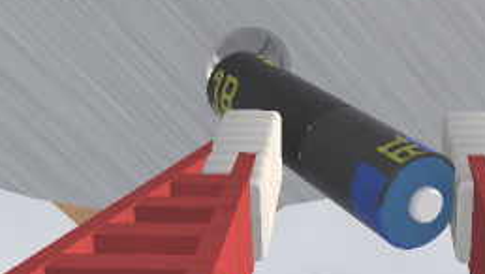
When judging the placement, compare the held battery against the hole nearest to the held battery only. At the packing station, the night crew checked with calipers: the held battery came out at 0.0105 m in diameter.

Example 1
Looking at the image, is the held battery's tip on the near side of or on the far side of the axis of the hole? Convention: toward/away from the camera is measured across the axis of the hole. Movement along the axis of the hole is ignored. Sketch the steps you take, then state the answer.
Tip at (239, 85), hole at (249, 67)
Gap along the axis ≈ 8.3 mm
Pushed straight in, it lands at (234, 67)
Its miss has a component of 4.3 px to the near side
Scale that way ≈ 6.12 px/mm
Offset = 4.3 / 6.12 = 0.7 mm
=> Near side
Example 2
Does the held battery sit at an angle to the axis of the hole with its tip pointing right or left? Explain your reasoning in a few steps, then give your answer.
Tip at (239, 85)
30 mm back along its center line: (349, 155)
If it were straight, that would be at (263, 178)
The difference has a component of 89.0 px right
At about 8.86 px/mm, that's 89.0 / 8.86 = 10.0 mm
Its rear end leans asin(10.0 / 30) = 19° that way, so its tip points left
=> Left
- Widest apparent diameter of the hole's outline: 71 px
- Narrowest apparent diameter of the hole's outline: 66 px
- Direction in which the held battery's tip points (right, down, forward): [-0.51, -0.22, 0.83]
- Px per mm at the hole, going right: 6.5
